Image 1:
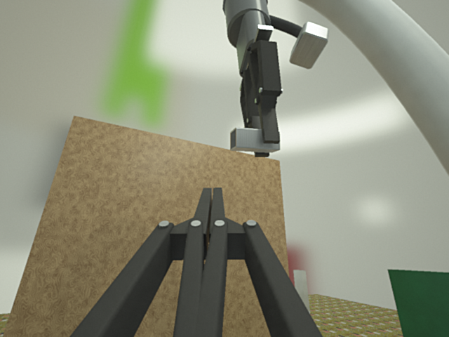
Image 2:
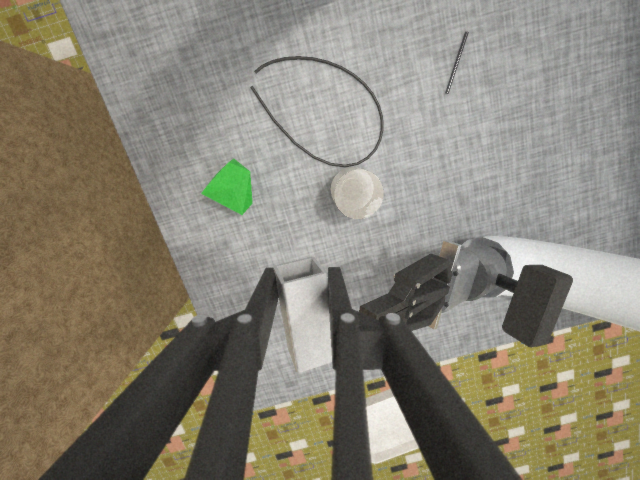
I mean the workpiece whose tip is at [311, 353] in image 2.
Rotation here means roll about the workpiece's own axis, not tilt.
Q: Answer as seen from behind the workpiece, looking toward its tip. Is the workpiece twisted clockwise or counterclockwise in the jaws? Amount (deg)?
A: 18 deg counterclockwise

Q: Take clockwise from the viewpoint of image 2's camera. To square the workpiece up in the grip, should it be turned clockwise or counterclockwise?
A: clockwise

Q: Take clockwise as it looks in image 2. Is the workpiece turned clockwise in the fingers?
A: no

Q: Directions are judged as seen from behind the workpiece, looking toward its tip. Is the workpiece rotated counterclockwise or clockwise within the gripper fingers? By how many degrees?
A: 18 deg counterclockwise
